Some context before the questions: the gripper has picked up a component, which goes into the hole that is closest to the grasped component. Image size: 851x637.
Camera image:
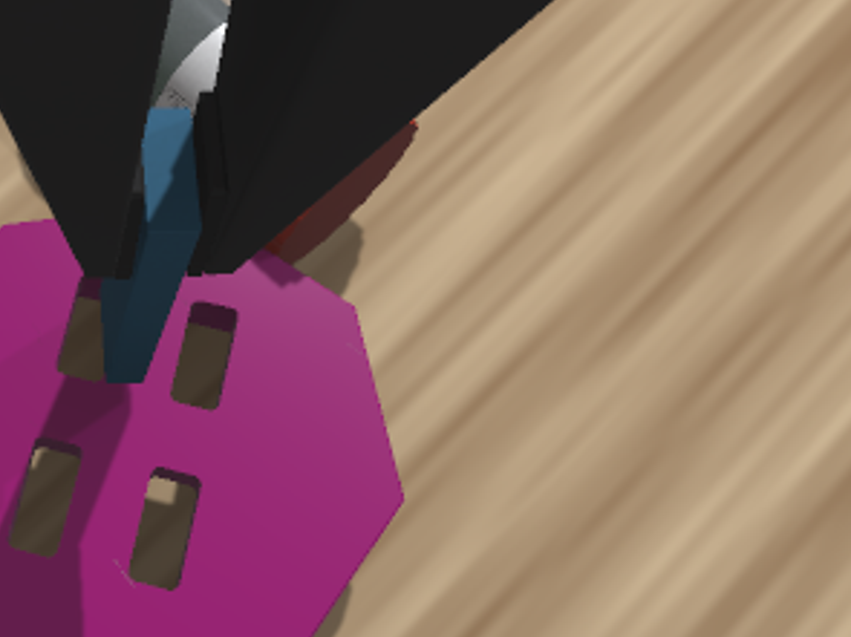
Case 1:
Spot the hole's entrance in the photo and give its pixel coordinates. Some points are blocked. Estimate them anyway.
(91,326)
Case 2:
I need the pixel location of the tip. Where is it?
(121,334)
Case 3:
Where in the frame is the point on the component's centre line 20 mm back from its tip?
(138,274)
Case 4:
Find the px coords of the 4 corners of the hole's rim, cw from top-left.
(81,272), (127,283), (101,383), (53,371)
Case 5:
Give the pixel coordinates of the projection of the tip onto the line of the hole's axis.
(92,316)
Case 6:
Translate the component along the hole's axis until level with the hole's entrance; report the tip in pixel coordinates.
(119,344)
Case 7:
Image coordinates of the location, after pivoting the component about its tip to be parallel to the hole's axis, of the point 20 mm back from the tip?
(132,274)
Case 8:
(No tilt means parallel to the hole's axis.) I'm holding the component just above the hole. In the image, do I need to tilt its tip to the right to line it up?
Yes
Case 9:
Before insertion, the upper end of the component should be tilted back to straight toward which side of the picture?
Left
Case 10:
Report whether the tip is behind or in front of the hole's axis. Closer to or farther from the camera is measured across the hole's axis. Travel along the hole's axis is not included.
in front
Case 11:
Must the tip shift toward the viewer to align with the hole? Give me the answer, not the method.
no
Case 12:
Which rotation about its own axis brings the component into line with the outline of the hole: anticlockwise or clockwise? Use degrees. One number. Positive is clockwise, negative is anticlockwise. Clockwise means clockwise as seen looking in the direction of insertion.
17
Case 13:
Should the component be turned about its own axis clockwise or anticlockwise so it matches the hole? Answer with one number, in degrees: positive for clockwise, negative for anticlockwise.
17
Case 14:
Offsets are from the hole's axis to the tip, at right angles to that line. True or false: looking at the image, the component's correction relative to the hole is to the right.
False
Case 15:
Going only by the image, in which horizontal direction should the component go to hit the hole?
Leftward
